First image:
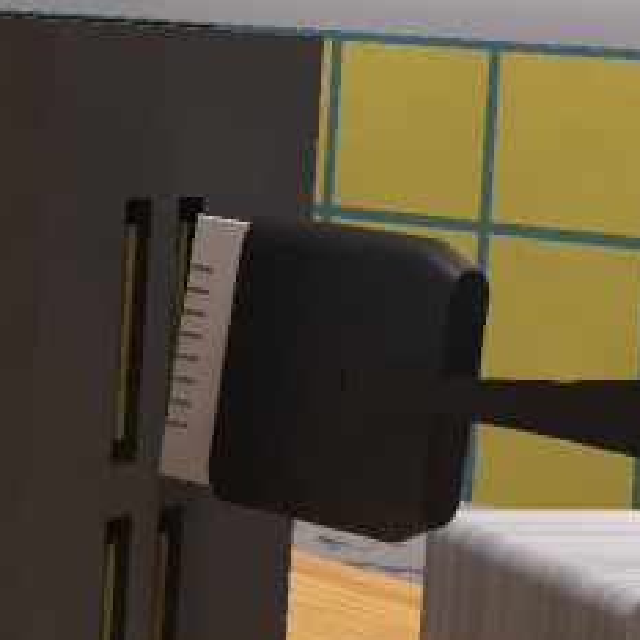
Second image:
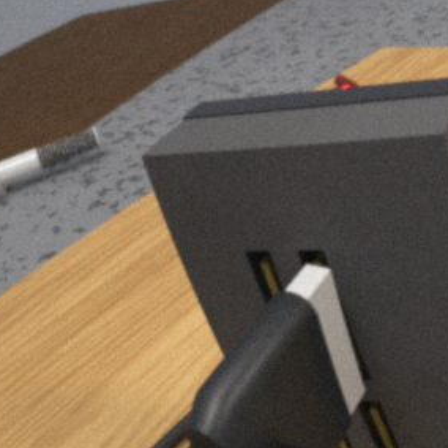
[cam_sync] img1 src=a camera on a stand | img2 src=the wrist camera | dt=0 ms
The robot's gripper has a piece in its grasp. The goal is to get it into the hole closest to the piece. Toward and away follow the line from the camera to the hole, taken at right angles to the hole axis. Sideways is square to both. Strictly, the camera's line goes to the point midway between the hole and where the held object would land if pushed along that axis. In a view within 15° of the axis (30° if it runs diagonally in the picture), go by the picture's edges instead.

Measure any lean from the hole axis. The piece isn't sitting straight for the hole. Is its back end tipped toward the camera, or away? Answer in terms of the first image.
Toward
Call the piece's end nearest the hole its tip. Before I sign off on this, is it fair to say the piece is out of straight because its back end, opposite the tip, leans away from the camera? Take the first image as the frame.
No
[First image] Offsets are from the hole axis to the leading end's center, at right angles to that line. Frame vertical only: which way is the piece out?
Toward the bottom
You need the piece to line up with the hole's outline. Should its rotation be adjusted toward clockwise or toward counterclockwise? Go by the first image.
It should be adjusted toward counterclockwise.
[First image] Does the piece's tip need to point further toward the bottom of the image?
Yes
